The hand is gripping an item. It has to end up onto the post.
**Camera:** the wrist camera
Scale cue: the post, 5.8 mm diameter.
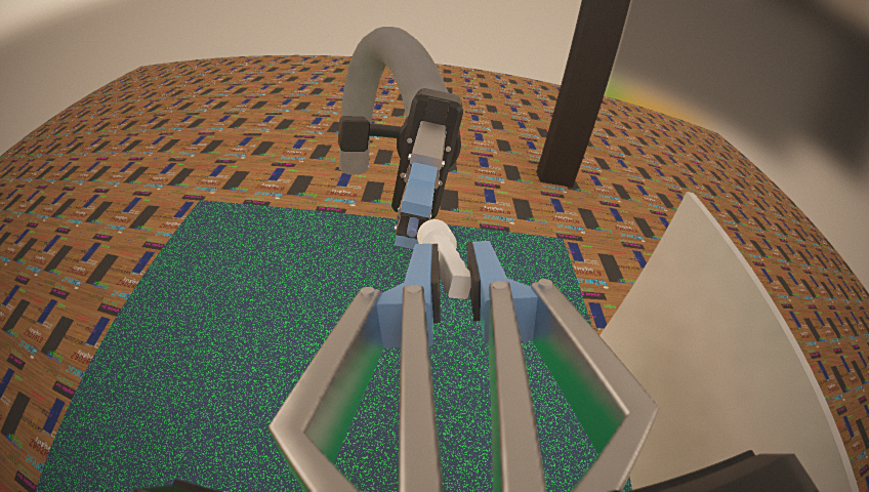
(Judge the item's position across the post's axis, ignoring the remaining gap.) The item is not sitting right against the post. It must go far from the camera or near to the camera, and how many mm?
Far from the camera, by 3.8 mm.
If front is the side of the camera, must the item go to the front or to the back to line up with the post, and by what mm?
To the back, 3.8 mm.
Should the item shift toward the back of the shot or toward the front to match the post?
Toward the back
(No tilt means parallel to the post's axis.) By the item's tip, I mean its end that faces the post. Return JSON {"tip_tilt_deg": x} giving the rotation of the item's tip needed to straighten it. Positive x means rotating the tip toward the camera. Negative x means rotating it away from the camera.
{"tip_tilt_deg": 3}
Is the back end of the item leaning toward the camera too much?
Yes
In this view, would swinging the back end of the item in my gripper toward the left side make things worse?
No
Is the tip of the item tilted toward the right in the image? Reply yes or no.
no
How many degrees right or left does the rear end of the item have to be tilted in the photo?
11° left.
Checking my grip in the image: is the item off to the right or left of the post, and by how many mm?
Right, 11.9 mm
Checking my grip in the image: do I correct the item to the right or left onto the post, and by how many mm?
Left, 11.9 mm
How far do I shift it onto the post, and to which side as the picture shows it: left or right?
11.9 mm to the left
